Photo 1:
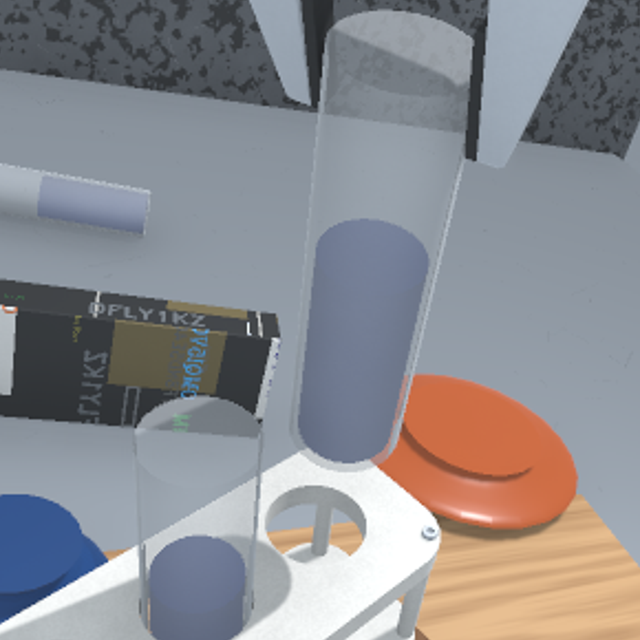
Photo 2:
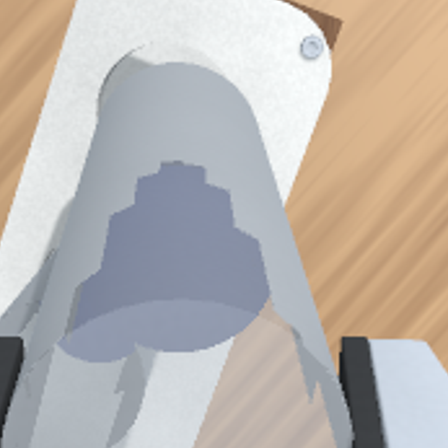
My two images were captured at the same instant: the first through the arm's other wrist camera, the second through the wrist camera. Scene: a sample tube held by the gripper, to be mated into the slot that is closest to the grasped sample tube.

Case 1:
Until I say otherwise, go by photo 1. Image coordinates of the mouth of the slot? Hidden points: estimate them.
(316, 523)
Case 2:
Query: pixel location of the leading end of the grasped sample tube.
(343, 429)
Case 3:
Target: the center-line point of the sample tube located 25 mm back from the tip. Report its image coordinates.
(356, 354)
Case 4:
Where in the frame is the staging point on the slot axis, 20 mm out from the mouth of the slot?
(323, 467)
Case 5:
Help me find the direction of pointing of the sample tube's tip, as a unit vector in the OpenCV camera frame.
[-0.14, 0.68, 0.72]
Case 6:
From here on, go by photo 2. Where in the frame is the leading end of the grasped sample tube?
(177, 143)
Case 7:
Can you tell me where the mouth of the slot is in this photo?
(166, 114)
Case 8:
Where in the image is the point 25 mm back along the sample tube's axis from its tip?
(178, 190)
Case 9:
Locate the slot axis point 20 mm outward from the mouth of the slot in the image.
(157, 124)
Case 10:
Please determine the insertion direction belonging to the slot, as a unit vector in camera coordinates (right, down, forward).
[0.00, -0.25, 0.97]
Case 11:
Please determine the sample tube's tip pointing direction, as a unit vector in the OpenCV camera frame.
[-0.06, -0.37, 0.93]
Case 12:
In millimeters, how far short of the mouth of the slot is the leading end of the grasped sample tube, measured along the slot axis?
35.8 mm
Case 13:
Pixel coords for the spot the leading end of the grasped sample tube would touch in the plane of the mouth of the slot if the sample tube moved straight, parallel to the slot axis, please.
(189, 121)
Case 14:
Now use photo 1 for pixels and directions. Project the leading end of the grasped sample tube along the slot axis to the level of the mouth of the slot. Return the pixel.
(328, 534)
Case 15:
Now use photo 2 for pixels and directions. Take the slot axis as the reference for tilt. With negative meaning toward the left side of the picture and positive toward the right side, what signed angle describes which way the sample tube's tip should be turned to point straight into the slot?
+3.5°
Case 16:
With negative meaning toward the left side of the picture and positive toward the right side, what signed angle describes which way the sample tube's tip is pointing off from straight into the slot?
-3.5°
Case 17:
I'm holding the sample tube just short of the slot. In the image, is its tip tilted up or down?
Up
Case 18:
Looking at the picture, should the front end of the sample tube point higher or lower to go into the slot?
lower
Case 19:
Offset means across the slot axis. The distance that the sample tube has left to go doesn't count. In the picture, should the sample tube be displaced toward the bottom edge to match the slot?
No
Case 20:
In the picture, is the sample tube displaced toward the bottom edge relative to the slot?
Yes
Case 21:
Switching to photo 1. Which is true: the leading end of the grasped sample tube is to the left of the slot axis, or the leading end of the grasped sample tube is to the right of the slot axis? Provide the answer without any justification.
right
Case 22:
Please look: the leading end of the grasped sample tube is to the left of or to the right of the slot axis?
right
